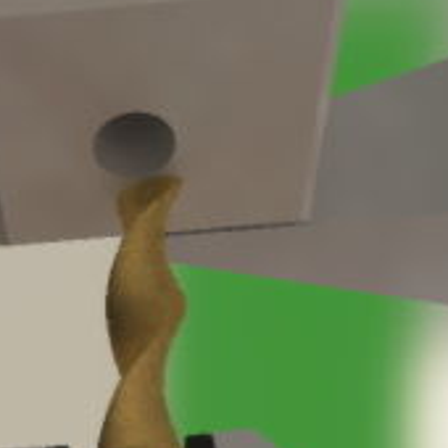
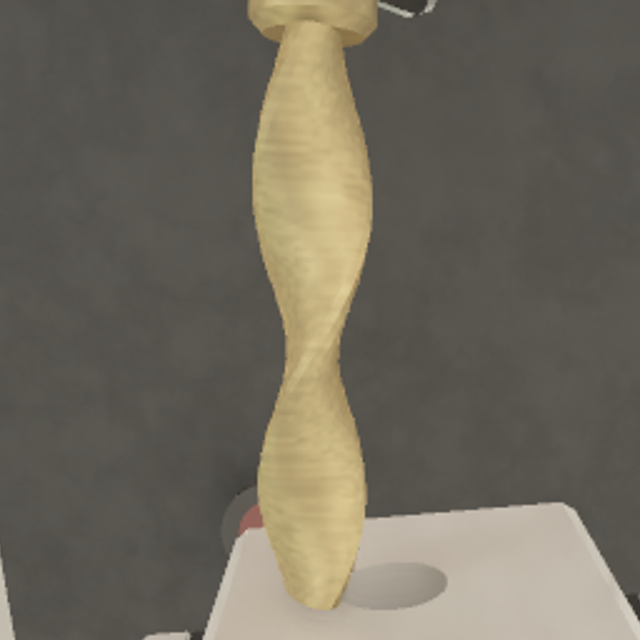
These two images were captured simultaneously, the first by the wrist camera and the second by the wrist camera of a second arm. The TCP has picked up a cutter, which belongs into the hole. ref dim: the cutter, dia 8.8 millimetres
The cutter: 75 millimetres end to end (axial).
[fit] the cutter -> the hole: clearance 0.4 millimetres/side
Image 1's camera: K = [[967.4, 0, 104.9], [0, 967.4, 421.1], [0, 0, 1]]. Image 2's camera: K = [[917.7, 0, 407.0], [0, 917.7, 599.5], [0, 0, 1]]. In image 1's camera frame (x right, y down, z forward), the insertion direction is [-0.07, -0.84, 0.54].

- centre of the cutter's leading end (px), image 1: (149, 193)
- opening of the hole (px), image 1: (134, 146)
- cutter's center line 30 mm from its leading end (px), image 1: (144, 380)
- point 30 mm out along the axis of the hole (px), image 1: (159, 357)
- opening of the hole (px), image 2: (392, 584)
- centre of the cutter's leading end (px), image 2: (311, 592)
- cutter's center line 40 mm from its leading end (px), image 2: (313, 52)
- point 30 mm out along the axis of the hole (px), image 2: (358, 209)
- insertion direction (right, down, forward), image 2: [0.08, 0.89, 0.44]
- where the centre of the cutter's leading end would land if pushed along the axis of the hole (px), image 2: (312, 599)
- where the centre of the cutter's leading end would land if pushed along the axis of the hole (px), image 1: (148, 189)

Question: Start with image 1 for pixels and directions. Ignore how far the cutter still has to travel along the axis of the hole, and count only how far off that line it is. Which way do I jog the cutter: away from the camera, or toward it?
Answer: toward

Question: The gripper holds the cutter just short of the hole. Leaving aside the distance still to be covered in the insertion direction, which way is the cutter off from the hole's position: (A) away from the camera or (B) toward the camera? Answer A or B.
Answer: A

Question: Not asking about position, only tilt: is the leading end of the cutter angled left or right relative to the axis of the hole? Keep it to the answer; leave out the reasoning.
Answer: right

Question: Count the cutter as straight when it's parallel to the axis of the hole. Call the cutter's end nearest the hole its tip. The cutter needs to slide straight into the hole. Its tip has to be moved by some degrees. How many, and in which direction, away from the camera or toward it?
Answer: 7 degrees, toward the camera.

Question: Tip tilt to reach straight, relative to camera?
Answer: 7° toward the camera.

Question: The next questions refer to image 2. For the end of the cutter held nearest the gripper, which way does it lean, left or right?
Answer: right
